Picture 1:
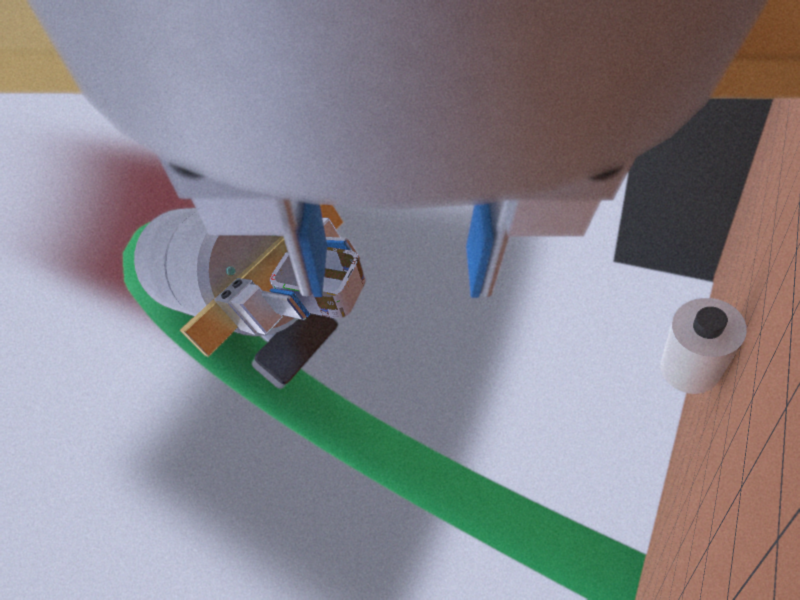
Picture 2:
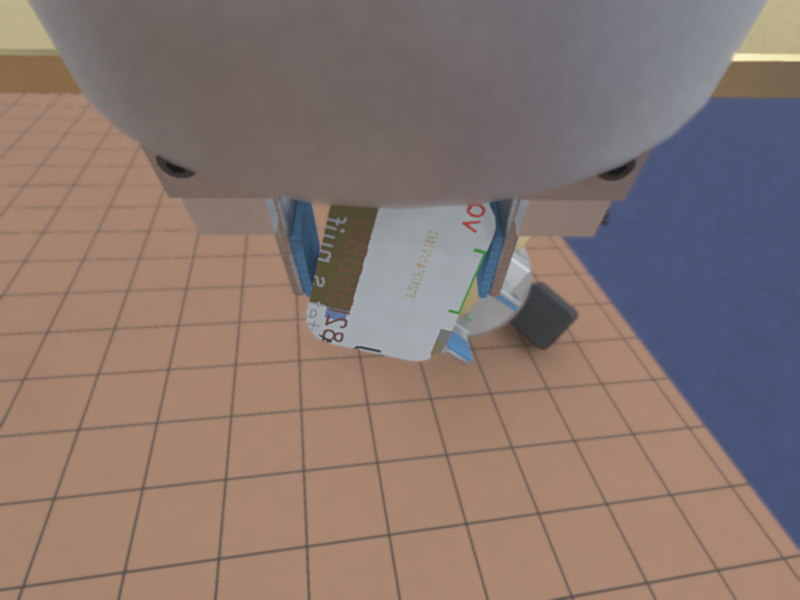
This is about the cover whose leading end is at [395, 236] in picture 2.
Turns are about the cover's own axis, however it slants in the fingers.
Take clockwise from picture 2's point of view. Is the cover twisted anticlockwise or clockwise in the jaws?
Clockwise

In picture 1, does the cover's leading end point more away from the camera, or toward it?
Toward

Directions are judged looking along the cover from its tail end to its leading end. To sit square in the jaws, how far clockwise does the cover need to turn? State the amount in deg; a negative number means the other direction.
-15
